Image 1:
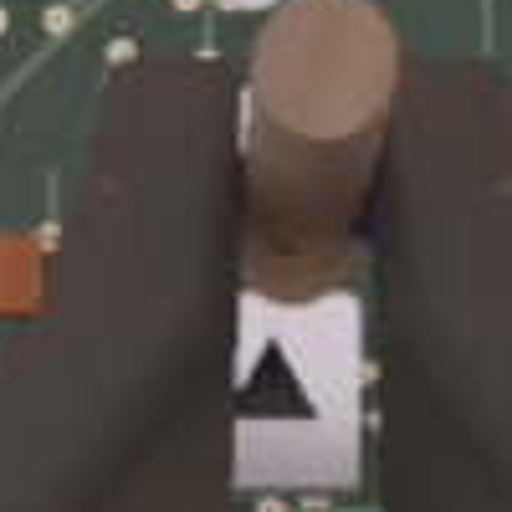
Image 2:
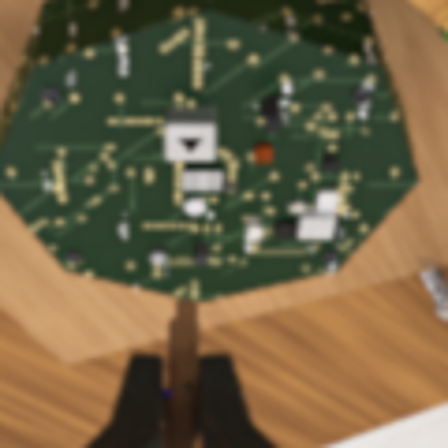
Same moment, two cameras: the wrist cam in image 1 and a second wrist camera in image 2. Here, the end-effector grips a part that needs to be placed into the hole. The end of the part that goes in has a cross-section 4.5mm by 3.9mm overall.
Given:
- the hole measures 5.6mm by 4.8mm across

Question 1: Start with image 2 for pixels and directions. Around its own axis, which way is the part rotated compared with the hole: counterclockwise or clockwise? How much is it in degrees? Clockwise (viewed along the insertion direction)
Clockwise, 20 degrees

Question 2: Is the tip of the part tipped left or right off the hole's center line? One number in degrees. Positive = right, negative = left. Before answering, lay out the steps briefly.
Tip at (185, 302)
30 mm back along its center line: (179, 444)
If it were straight, that would be at (185, 444)
The difference has a component of 6.0 px left
At about 5.66 px/mm, that's 6.0 / 5.66 = 1.1 mm
Its rear end leans asin(1.1 / 30) = 2° that way, so its tip points right
So: +2
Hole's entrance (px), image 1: (272, 389)
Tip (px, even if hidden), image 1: (291, 263)
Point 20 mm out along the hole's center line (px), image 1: (269, 339)
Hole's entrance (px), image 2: (190, 143)
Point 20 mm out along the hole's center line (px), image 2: (191, 210)
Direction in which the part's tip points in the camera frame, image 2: [0.04, -0.75, 0.66]
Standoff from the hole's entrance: 43.3 mm
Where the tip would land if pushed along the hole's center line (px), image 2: (184, 143)
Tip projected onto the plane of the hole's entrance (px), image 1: (293, 385)

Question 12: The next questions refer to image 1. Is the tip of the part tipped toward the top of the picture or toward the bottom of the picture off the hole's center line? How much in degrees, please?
0 degrees
